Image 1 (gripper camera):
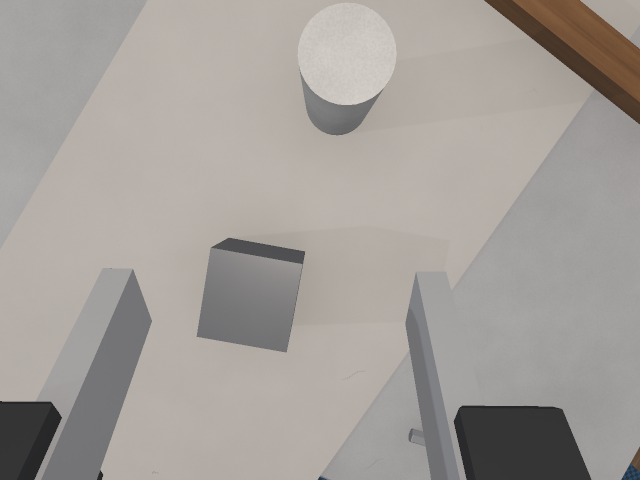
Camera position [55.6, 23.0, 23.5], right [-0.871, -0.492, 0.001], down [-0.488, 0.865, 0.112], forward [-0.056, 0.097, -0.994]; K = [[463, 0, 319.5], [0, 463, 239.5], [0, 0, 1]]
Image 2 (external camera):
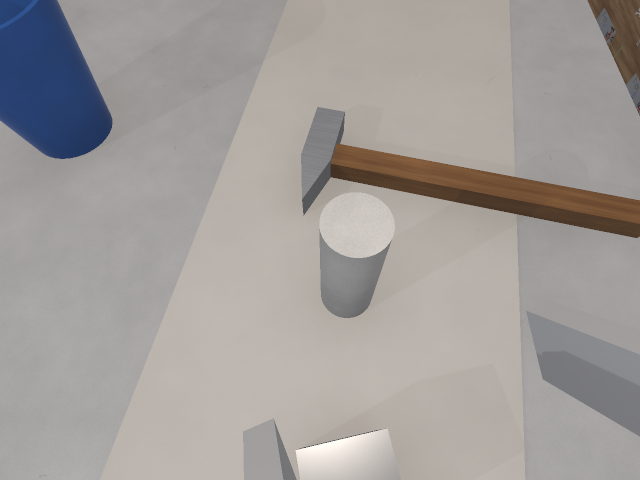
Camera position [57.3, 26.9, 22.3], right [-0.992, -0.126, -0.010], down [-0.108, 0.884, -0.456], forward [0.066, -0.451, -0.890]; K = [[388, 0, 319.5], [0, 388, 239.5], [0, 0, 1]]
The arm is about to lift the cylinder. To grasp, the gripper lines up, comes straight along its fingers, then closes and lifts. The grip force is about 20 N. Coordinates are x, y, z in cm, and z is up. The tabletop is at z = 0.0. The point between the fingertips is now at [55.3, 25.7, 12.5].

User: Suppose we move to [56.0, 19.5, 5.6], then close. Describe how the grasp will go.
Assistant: It's held firmly, and lifts cleanly.
